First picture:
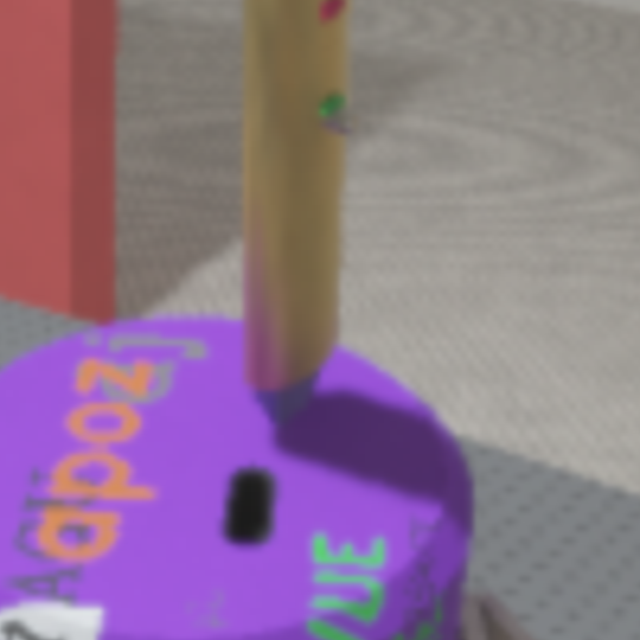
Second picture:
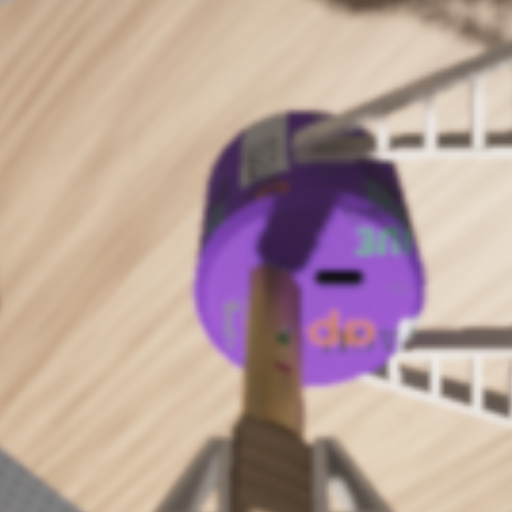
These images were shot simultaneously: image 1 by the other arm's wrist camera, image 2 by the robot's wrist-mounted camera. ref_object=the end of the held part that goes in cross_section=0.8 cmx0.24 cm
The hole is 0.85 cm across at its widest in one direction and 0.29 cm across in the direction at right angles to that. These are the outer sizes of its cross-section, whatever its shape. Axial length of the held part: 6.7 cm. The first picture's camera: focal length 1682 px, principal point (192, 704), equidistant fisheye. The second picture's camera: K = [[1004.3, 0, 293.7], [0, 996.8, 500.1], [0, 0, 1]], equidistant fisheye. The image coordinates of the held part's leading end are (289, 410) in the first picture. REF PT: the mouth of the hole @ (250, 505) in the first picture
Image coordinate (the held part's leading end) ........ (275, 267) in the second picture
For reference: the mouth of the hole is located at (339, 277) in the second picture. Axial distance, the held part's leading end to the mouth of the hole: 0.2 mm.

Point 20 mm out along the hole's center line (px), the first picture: (254, 272)
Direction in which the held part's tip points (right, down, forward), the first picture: [0.02, 0.69, 0.72]
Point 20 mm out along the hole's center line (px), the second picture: (346, 337)
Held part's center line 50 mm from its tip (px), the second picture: (273, 444)
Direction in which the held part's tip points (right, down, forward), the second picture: [-0.01, -0.68, 0.73]
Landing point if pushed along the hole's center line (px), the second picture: (275, 267)
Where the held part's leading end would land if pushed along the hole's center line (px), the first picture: (289, 412)
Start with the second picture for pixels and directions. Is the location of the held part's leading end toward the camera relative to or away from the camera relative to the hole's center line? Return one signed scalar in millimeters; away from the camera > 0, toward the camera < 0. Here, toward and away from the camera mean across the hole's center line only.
-3.0
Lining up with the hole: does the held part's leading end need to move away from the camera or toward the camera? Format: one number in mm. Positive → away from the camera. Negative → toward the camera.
+3.0
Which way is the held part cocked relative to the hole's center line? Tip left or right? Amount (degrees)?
Right, 1°
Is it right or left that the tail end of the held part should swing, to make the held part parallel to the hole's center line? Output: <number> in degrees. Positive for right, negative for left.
+1
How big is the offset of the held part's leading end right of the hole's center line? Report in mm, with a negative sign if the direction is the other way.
-11.4
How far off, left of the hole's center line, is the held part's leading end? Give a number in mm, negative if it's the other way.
+11.4
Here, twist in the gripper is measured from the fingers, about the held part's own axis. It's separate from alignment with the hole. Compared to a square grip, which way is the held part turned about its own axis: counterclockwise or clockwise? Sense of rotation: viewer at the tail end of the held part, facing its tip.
Clockwise
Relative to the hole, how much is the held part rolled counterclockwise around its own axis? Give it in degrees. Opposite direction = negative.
-30
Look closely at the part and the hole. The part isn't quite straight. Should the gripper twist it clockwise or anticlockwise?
anticlockwise
